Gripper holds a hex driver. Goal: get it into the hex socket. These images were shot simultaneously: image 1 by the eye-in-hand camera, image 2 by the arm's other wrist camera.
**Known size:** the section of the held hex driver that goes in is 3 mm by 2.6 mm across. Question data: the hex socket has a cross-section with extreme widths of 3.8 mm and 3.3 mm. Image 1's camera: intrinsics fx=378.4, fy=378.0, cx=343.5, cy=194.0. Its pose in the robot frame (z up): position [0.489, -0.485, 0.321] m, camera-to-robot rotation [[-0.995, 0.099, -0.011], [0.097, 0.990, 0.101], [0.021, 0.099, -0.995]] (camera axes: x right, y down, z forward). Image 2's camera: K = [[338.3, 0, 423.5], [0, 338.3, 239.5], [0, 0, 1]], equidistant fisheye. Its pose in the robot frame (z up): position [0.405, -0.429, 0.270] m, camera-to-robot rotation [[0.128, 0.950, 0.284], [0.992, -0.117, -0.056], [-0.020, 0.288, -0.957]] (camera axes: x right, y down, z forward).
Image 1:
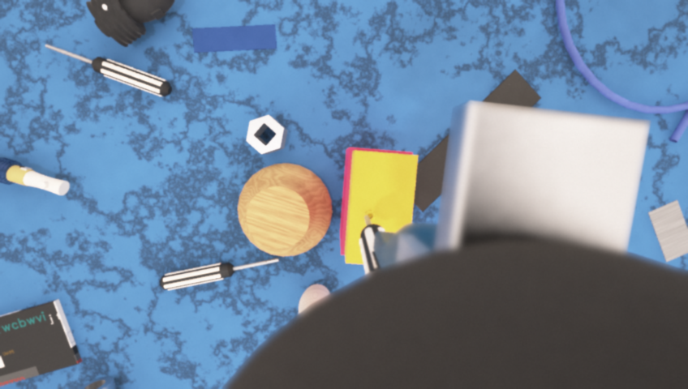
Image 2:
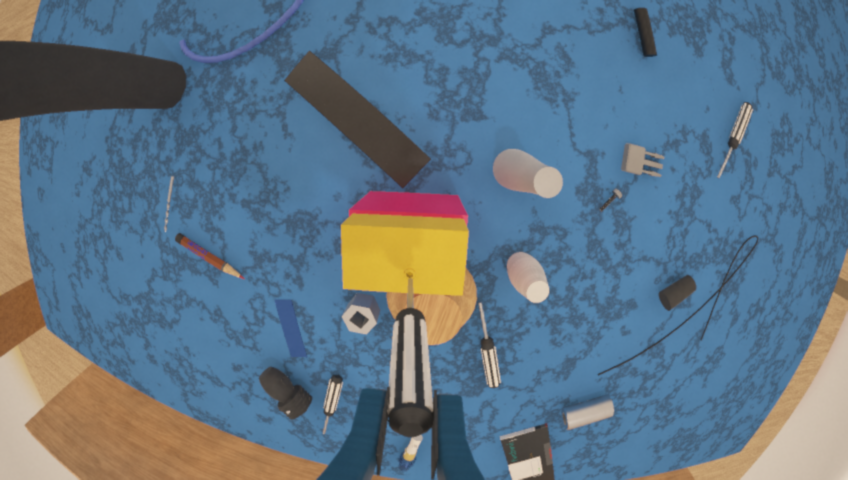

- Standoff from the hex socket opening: 2 mm
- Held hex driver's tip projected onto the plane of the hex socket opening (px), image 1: [366, 216]
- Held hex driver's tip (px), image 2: [410, 280]

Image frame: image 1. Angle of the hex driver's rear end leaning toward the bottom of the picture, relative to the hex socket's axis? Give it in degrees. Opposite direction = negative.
3
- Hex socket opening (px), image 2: [409, 274]
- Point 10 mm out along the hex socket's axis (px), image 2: [408, 282]
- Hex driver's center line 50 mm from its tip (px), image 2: [410, 331]
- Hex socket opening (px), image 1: [370, 216]
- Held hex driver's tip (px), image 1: [366, 217]
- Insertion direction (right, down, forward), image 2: [0.02, -0.29, 0.96]
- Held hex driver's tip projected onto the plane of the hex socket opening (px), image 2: [410, 278]

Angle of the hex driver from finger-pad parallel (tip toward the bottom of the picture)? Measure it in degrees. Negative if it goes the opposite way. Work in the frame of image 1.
-3

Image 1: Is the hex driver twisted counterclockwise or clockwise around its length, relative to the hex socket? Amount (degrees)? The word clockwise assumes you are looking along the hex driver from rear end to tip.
Can't tell exactly from this view: somewhere between 37° clockwise and 8° counterclockwise. A closer look or another angle would help.
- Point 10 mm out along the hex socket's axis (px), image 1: [371, 219]
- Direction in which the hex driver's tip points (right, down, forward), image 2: [-0.04, -0.29, 0.96]
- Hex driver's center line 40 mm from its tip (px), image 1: [372, 235]
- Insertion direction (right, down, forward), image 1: [-0.02, -0.10, 0.99]
